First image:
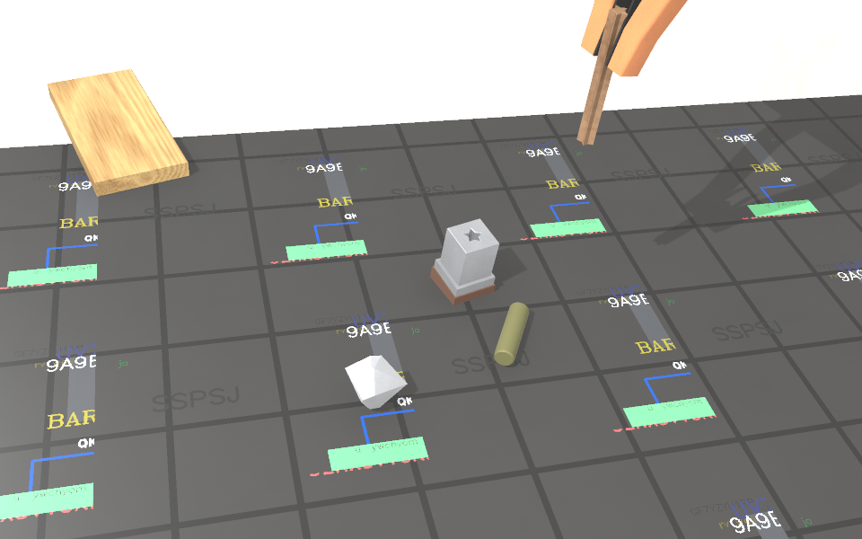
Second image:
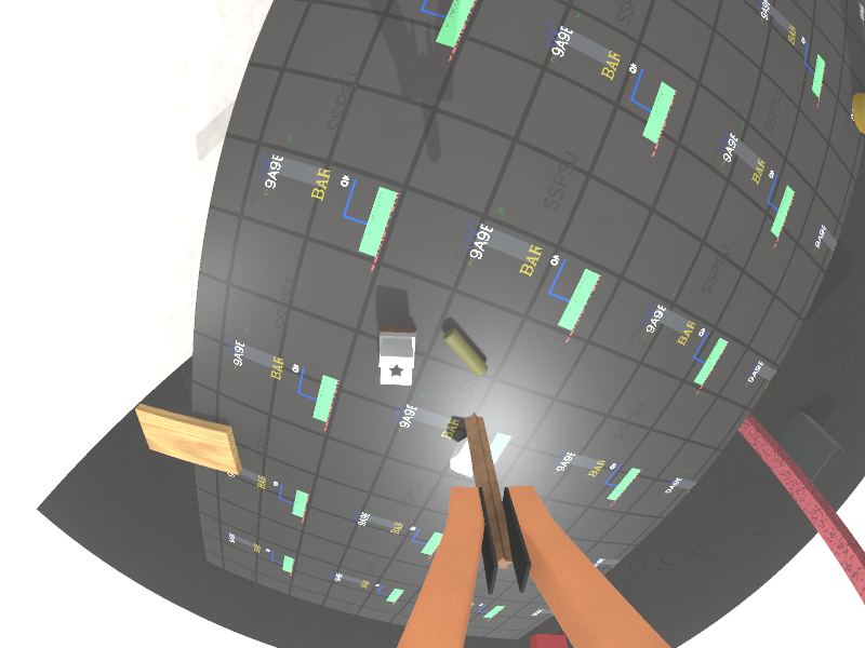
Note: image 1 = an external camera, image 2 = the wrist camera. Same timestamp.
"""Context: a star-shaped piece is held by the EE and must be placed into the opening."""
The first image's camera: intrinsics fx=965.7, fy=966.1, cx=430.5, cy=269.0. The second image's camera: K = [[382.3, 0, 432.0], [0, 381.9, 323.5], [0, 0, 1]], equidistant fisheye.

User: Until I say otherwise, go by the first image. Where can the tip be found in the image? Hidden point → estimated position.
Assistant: [585, 141]
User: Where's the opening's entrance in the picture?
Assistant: [473, 235]
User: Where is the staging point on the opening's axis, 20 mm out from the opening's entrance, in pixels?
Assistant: [479, 209]
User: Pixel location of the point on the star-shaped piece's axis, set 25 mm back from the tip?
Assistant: [596, 99]
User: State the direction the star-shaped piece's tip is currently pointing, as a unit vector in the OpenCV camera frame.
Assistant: [-0.09, 0.69, 0.72]
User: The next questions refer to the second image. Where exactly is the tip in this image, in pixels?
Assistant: [473, 419]
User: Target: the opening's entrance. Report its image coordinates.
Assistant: [396, 371]
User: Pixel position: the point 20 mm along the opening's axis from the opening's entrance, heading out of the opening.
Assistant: [396, 387]
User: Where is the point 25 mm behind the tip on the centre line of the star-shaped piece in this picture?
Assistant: [481, 459]
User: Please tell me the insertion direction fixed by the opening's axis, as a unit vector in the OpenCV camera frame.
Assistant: [-0.07, -0.39, 0.92]
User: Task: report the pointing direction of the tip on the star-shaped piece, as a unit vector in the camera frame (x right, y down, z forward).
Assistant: [-0.04, -0.43, 0.90]
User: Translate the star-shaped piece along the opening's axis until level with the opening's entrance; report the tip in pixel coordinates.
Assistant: [450, 336]
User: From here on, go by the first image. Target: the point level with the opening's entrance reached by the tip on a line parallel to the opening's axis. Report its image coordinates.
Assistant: [545, 263]
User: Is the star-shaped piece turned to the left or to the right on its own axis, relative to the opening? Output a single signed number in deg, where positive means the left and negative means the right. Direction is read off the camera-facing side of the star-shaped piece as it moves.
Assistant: -2
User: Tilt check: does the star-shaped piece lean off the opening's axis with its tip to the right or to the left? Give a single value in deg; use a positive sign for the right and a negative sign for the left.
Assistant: 3
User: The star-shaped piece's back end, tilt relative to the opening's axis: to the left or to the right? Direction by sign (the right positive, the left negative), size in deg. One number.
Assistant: -3
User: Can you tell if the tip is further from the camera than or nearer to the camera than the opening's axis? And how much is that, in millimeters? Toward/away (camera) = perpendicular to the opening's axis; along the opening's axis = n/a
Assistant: 6.0 mm nearer
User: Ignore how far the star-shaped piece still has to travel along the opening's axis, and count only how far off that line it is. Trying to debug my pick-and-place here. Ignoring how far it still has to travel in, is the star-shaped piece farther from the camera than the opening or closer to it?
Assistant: Closer
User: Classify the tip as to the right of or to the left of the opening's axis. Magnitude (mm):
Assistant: 42.5 mm right
